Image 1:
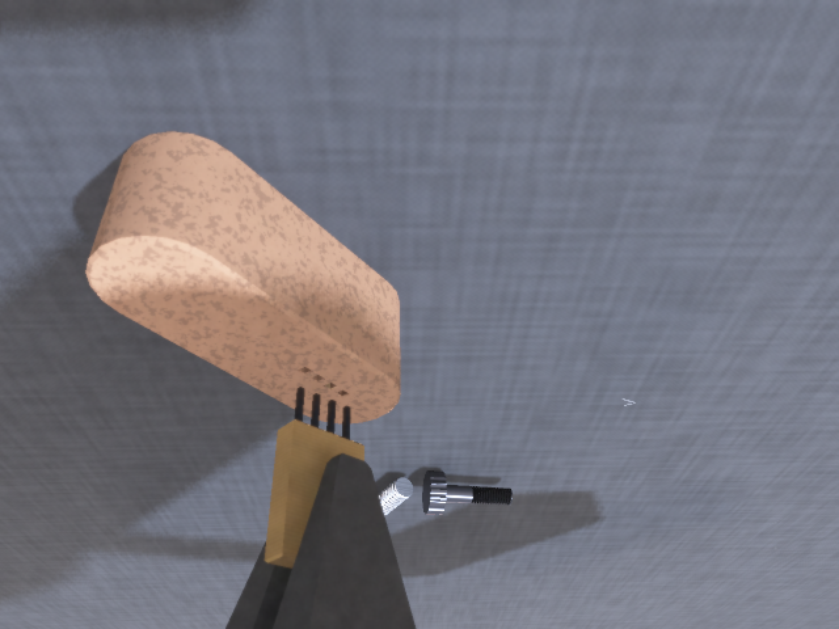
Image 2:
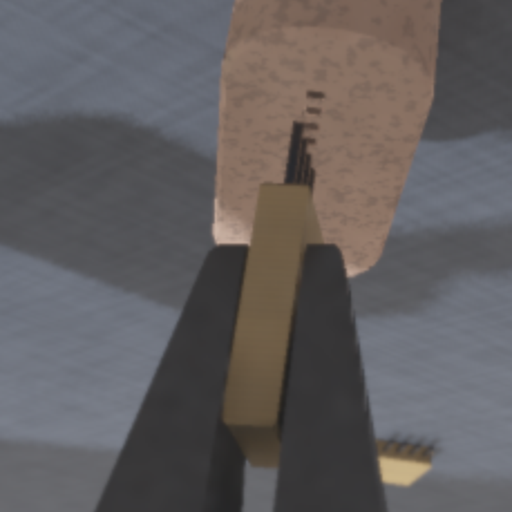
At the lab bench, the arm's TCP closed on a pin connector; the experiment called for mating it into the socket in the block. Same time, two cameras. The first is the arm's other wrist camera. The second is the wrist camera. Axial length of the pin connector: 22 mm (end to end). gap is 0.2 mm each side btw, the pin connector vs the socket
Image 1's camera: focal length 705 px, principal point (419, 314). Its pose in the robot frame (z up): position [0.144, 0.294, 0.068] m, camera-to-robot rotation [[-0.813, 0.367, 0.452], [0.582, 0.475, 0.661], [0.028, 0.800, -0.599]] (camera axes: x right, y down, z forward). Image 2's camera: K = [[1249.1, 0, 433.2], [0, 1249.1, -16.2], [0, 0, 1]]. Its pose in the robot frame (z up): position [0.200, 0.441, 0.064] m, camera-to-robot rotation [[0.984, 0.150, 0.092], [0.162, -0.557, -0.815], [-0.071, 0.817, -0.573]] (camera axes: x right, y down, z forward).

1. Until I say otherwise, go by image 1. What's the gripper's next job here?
Roll the pin connector 11.5° clockwise, as seen from its back end. Then guide it straight in.
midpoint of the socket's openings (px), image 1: (324, 382)
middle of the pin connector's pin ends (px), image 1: (324, 398)
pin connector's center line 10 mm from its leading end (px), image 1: (320, 467)
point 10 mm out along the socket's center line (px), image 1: (320, 450)
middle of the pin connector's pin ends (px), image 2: (305, 147)
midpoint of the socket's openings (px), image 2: (311, 119)
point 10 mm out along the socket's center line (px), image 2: (294, 239)
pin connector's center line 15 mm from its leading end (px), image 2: (277, 338)
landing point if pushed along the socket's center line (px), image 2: (309, 119)
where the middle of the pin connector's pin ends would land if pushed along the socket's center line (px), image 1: (325, 382)
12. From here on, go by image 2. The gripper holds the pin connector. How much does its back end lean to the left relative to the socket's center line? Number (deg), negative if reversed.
0.0
